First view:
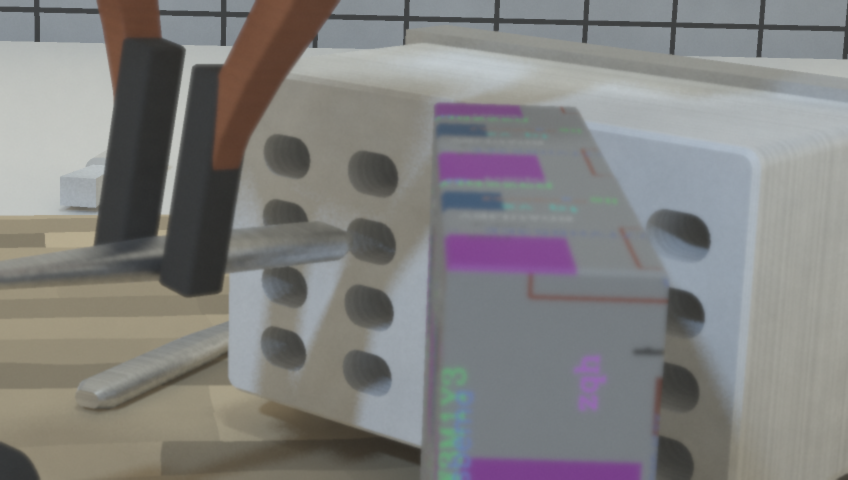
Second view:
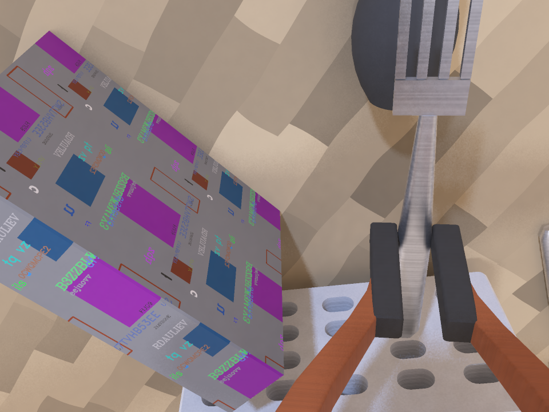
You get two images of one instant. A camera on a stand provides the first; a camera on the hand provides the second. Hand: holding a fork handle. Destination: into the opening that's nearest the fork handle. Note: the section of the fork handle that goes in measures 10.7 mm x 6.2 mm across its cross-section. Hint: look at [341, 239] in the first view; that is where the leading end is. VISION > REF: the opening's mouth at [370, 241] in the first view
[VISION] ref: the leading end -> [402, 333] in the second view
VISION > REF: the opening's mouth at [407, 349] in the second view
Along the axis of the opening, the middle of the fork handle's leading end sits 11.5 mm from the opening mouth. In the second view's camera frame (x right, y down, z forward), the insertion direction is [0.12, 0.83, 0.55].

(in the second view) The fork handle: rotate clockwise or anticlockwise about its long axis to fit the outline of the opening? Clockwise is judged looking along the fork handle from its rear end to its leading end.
Anticlockwise
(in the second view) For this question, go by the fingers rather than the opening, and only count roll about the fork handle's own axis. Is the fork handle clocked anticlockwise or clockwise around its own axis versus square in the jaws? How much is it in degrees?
0 deg
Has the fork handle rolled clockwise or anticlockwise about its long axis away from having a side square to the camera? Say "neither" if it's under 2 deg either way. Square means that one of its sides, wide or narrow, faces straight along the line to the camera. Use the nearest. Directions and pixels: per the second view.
Anticlockwise
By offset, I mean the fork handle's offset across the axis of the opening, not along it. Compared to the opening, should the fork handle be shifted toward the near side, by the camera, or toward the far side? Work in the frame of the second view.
Toward the far side, 3.2 mm.
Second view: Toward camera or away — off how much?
3.2 mm toward the camera.
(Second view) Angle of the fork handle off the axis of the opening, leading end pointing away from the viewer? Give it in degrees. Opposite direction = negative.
+4
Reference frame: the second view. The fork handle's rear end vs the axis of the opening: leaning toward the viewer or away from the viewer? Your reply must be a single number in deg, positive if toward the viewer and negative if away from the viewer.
+4
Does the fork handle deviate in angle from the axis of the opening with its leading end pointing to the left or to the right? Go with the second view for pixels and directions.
Left
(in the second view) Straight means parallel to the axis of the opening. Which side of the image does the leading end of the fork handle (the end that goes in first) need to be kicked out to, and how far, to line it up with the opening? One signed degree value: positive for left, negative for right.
-4°
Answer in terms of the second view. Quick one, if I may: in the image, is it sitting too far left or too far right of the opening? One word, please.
left
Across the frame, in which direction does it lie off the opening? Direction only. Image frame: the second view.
left
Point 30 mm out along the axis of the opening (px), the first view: [265, 267]
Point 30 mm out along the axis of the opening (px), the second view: [408, 289]
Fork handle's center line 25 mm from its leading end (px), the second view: [408, 284]
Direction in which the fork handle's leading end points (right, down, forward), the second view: [0.06, 0.79, 0.61]
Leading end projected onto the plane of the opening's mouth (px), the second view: [402, 355]
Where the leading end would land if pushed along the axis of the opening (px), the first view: [380, 229]
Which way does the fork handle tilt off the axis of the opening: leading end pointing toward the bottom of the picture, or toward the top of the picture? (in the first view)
Down
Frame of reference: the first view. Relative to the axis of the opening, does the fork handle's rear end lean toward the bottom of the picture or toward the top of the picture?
Up
